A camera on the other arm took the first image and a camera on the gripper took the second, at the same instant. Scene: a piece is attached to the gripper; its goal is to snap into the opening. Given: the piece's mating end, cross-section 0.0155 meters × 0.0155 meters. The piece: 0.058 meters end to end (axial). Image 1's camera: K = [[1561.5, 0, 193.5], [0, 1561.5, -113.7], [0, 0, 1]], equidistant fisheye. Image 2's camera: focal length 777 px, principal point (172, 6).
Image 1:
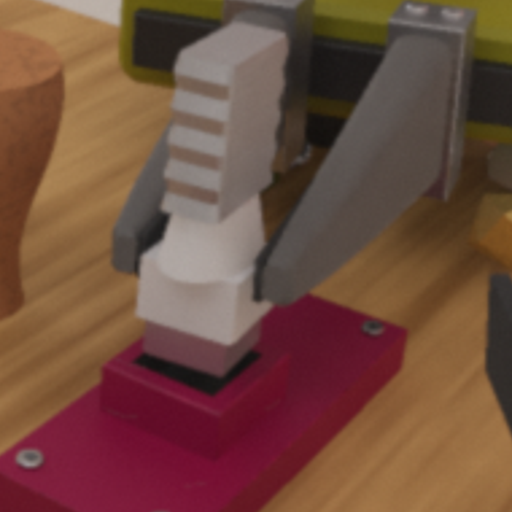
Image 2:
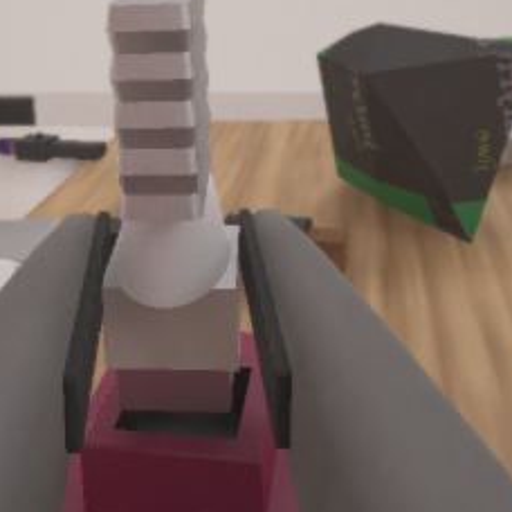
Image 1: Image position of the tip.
(201, 348)

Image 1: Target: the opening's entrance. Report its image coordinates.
(197, 358)

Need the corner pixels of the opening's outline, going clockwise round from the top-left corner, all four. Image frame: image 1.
(130, 362), (183, 322), (263, 354), (213, 397)

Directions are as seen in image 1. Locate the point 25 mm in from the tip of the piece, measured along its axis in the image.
(215, 222)

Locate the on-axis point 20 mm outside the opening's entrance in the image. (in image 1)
(206, 263)

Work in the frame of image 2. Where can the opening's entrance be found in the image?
(186, 396)

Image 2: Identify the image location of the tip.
(180, 376)

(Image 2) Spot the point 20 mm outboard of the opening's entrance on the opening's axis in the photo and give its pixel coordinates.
(178, 265)

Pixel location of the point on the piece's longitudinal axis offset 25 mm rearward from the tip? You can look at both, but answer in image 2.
(172, 217)

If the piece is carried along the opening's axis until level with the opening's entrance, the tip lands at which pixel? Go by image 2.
(182, 394)

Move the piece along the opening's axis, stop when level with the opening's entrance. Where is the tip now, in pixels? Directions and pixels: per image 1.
(200, 360)

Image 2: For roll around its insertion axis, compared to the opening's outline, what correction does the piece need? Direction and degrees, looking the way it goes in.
Clockwise 6°

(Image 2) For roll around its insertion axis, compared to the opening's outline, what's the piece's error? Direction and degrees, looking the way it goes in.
Counterclockwise 6°

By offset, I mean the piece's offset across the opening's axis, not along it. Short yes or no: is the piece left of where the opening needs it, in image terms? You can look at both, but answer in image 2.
Yes

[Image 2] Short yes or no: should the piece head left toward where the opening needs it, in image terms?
No

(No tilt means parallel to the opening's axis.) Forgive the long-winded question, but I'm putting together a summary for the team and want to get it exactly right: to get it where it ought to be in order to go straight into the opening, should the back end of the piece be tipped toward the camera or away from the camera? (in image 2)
Away

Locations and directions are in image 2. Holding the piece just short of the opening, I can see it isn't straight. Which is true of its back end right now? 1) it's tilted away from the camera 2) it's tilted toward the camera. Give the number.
2

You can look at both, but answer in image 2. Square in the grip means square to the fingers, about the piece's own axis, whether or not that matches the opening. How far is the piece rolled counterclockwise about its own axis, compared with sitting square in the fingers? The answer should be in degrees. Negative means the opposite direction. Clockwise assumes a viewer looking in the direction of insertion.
-6

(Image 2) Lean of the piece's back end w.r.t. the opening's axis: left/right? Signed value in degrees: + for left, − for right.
0

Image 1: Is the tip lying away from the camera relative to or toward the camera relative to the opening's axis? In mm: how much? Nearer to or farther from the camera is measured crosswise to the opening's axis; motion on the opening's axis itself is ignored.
0.7 mm toward
